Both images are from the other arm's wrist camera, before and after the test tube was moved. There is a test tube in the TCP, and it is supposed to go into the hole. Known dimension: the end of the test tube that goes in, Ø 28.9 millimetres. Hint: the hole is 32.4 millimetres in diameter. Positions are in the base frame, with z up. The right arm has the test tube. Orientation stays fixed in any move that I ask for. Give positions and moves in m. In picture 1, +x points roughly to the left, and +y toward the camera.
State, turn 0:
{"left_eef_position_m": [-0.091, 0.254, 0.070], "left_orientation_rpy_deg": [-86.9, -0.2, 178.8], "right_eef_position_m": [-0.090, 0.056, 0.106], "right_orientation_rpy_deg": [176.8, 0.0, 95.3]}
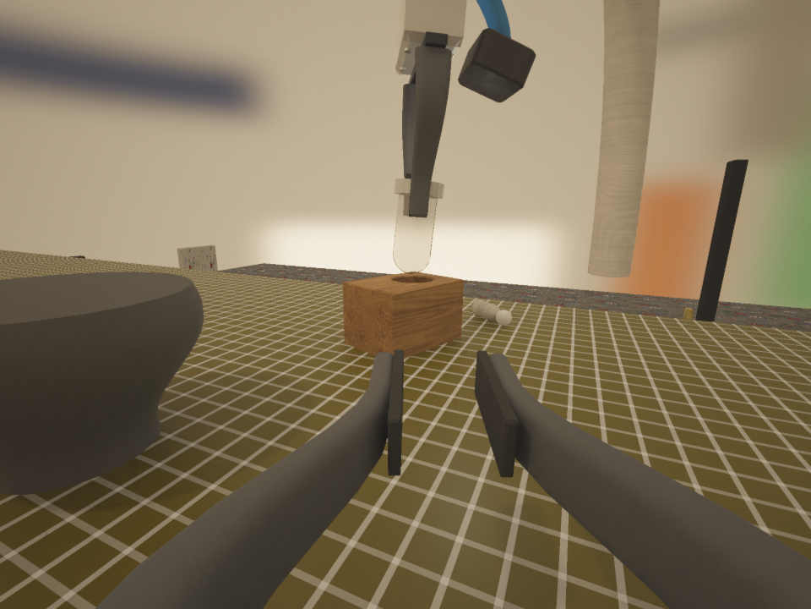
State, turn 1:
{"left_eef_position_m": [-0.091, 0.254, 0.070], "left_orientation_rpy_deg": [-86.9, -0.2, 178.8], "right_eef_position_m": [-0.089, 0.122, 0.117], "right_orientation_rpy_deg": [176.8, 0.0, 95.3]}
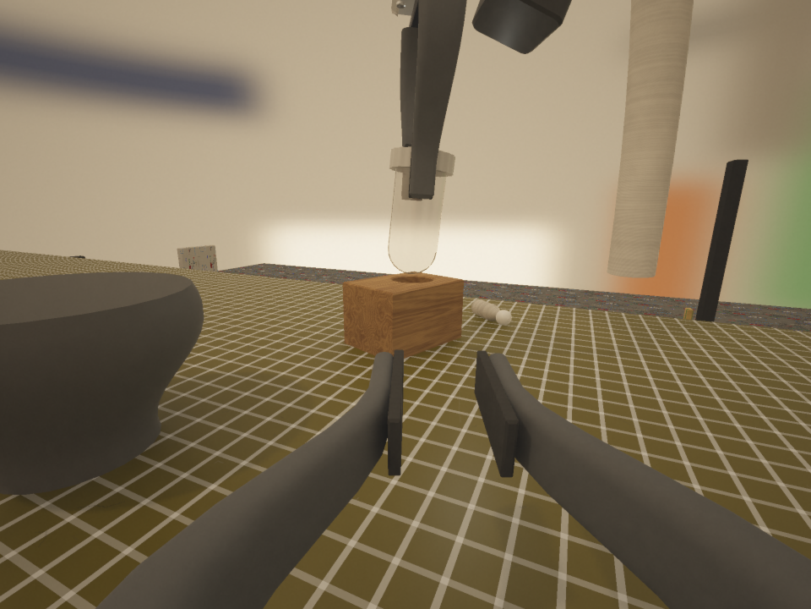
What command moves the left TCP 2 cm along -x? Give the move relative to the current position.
[-0.020, 0.000, 0.000]
